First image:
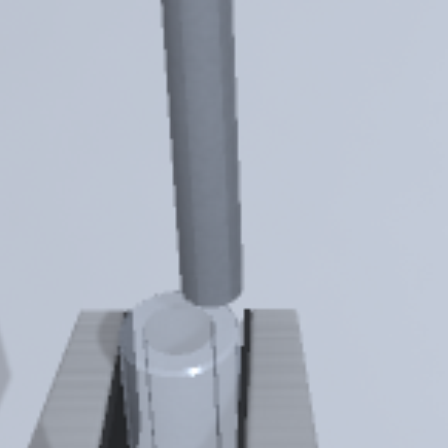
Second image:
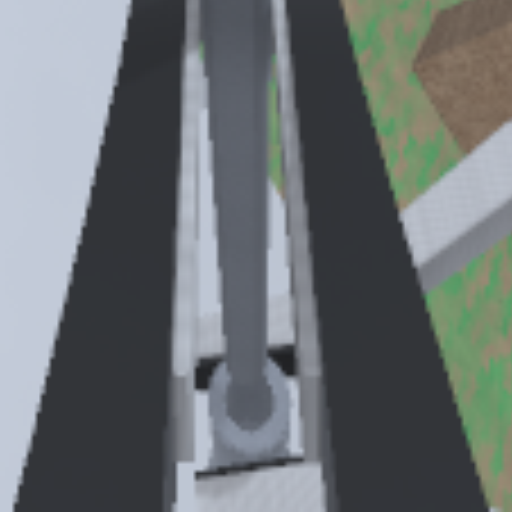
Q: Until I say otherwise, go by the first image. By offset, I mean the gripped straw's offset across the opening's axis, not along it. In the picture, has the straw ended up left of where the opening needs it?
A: No
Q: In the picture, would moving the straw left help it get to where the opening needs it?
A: Yes
